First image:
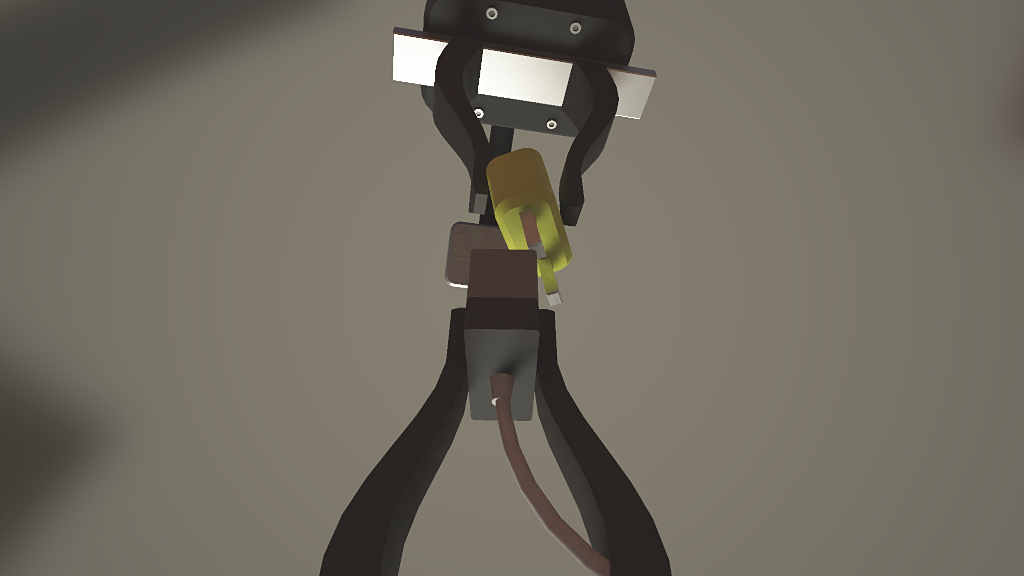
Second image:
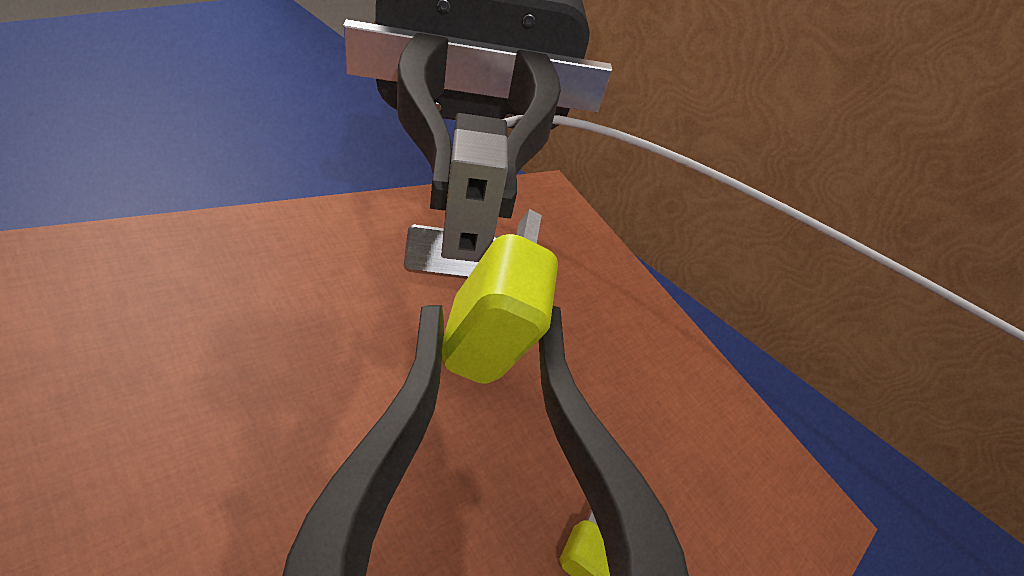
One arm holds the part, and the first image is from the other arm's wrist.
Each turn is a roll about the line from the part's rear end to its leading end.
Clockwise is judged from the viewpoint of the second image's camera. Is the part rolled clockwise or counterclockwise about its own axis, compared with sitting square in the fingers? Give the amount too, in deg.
Clockwise, 26 degrees

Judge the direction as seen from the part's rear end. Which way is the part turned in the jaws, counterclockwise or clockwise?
Clockwise

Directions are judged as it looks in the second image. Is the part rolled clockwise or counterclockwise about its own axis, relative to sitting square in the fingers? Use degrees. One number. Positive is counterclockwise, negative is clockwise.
-26
